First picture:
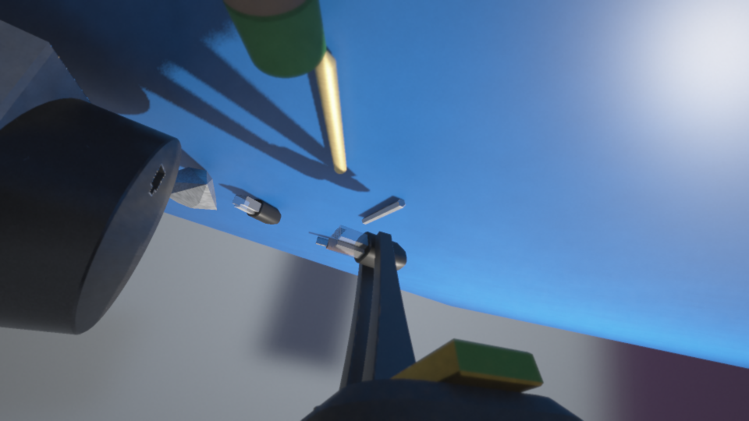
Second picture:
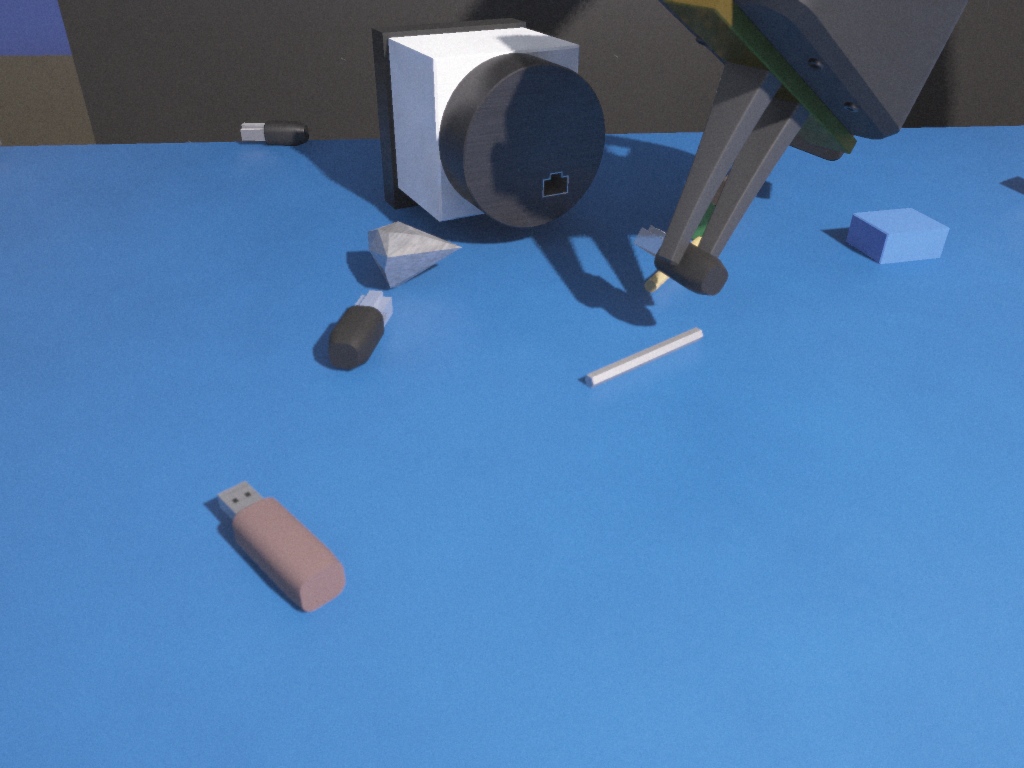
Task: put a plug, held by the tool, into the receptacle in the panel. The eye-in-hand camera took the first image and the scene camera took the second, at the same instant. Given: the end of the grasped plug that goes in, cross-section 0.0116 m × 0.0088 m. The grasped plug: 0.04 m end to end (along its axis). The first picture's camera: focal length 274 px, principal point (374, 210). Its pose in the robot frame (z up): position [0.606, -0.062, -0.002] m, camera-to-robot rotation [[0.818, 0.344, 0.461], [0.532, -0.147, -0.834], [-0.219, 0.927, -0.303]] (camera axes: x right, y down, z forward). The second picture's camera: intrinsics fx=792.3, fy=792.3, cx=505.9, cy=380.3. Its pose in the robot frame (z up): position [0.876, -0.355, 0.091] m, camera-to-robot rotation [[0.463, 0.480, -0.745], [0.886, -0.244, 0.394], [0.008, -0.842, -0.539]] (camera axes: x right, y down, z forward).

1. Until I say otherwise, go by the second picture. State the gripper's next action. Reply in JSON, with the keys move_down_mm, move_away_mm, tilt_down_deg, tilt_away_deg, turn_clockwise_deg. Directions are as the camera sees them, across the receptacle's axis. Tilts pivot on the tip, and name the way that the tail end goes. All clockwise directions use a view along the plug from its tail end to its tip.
{"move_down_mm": -0.1, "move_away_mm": -0.1, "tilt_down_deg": -1, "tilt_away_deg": 1, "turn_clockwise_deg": -31}
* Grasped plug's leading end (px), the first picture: (334, 237)
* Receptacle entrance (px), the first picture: (158, 178)
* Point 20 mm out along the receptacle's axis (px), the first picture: (221, 199)
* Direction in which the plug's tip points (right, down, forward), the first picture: [-0.80, -0.35, -0.48]
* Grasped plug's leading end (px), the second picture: (647, 240)
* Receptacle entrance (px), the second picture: (555, 186)
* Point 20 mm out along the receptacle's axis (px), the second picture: (579, 200)
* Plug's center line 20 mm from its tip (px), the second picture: (679, 259)
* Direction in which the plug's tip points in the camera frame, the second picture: [-0.44, -0.48, 0.75]
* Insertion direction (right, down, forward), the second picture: [-0.46, -0.48, 0.74]
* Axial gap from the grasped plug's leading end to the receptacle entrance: 6.79 cm
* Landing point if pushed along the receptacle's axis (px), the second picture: (555, 186)
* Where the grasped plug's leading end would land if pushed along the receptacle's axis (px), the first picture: (158, 177)
